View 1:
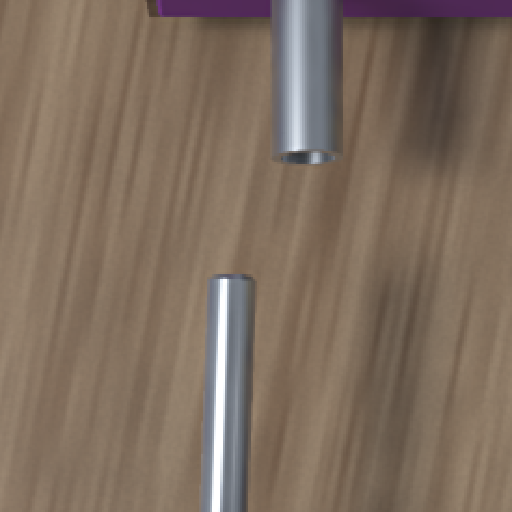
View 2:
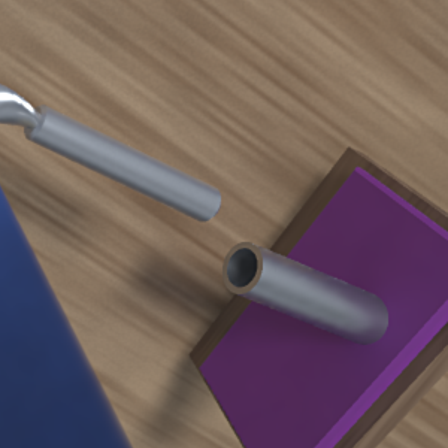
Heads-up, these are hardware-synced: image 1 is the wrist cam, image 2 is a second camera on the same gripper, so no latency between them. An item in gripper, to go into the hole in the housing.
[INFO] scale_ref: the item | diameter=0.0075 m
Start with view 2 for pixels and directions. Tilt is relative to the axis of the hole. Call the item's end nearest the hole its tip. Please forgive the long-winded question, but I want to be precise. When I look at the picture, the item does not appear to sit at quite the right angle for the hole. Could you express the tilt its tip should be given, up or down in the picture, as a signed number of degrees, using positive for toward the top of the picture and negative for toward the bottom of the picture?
+3°
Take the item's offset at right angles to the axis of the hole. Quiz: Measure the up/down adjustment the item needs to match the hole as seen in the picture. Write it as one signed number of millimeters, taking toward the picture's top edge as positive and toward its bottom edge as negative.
-9.2 mm
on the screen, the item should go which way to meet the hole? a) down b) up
a
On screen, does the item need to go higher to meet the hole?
No
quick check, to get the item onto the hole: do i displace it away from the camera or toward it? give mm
away from the camera, 9.6 mm
